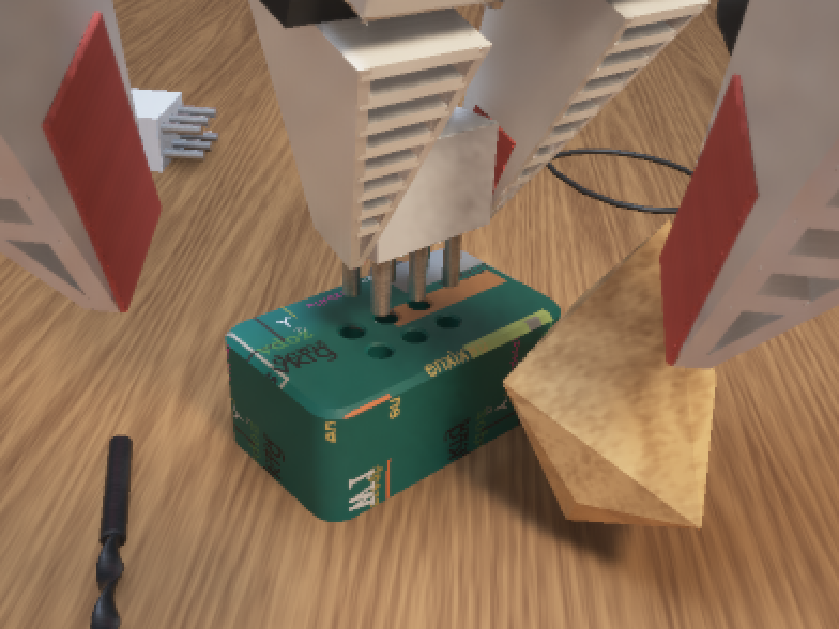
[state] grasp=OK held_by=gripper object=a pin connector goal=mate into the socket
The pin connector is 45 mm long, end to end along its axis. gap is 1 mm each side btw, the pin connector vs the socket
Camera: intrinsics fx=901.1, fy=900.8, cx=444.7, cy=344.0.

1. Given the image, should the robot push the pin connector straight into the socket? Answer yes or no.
Yes. It's lined up and straight, so slide it straight in.
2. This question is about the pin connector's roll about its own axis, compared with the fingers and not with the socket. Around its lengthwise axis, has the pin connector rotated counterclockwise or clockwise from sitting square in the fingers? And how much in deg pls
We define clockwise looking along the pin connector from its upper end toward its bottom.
0 degrees
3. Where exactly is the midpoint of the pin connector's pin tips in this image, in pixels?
x=401, y=287
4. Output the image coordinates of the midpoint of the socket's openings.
x=400, y=325
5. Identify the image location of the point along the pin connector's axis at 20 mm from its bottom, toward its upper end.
x=403, y=218
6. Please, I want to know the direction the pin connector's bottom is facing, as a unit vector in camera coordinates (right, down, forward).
[-0.05, 0.84, 0.54]
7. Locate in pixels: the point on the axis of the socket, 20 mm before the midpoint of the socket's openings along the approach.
x=402, y=260
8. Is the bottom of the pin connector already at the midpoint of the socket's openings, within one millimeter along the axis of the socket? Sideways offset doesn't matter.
No
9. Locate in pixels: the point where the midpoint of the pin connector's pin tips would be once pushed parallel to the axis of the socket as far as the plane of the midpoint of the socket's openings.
x=400, y=325
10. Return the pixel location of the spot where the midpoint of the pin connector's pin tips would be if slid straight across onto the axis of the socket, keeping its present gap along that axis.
x=401, y=287
